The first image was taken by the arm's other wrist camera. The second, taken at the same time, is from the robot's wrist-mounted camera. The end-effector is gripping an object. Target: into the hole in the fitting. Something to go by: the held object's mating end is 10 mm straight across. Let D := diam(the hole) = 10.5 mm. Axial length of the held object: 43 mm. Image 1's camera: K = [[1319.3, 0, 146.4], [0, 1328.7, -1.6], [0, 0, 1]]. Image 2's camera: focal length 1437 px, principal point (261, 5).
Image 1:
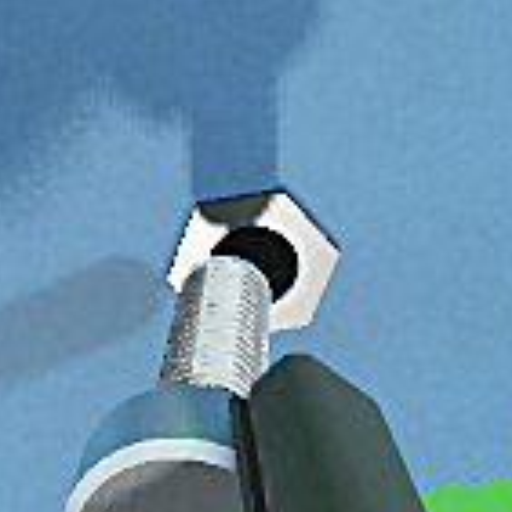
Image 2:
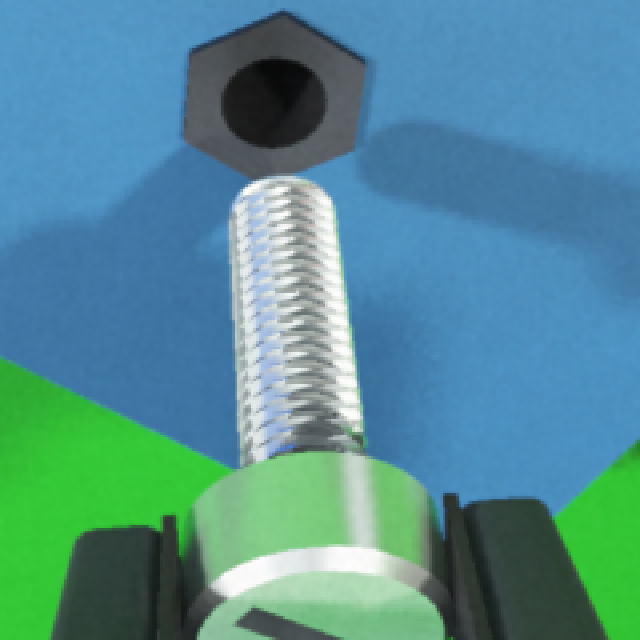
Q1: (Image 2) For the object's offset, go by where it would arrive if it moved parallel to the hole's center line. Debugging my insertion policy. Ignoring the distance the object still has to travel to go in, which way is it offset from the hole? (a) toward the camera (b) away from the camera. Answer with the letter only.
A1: b
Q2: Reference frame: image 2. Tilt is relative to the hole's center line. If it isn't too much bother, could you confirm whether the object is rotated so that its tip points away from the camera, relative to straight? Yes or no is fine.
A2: No
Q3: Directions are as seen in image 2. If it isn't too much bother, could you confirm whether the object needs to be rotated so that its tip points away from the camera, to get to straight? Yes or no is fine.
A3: Yes
